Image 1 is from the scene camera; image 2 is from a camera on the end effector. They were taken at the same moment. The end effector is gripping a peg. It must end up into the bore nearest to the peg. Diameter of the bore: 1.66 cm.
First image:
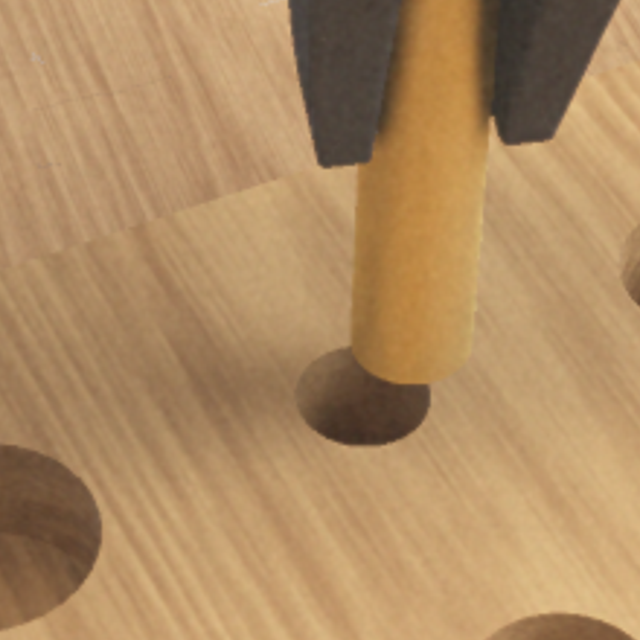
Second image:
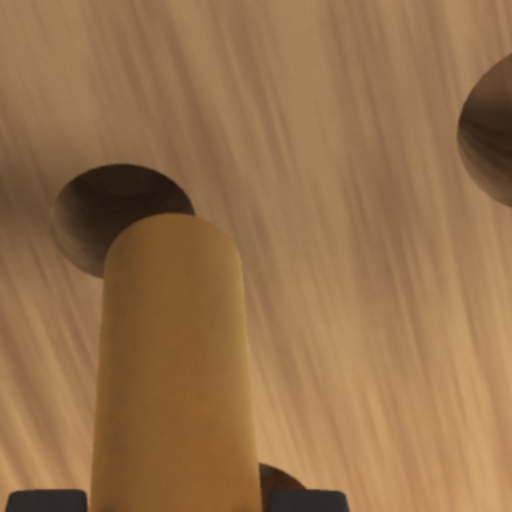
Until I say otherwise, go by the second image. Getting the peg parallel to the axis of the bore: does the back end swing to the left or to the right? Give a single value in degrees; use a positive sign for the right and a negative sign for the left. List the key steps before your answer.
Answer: Tip at [172, 259]
30 mm back along its center line: [175, 458]
If it were straight, that would be at [171, 469]
The difference has a component of 2.7 px to the right
At about 11.09 px/mm, that's 2.7 / 11.09 = 0.2 mm
Its back end leans asin(0.2 / 30) = 0° that way
=> 0
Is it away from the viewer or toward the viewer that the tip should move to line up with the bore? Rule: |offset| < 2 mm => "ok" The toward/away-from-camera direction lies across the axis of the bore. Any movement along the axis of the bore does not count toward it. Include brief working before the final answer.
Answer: The second image: tip at [172, 259], bore at [123, 224]
The first image: tip at [410, 352], bore at [363, 395]
Let g be the gap along the axis, d the offset away from the second image's camera, and s the offset to the right in the second image
s ≈ 5.6 mm
In the second image it looks 3.5 mm out along the axis: 0.6 g + 0.8 d - 0.02 s = 3.5
In the first image it looks 5.5 mm out along the axis: 0.66 g - 0.73 d + 0.16 s = 5.5
Solving: g = 6.5 mm, d = -0.4 mm
=> ok
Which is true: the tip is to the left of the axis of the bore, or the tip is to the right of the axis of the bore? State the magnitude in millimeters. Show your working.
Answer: Tip at [172, 259], bore at [123, 224]
Gap along the axis ≈ 6.6 mm
Pushed straight in, it lands at [172, 223]
Its miss has a component of 49.8 px to the right
Scale that way ≈ 8.82 px/mm
Offset = 49.8 / 8.82 = 5.6 mm
=> 5.6 mm right
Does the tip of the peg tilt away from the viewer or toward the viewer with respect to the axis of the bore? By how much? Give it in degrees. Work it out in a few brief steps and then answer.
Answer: If it were straight, the peg would be seen about 38° from end-on
It's seen about 36° from end-on
Its back end leans 38 - 36 = 2° toward the viewer, so its tip points away from the viewer
=> 2 degrees away
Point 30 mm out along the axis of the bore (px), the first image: [372, 223]
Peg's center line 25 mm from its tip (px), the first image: [419, 200]
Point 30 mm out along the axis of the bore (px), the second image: [112, 417]
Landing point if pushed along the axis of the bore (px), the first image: [408, 388]
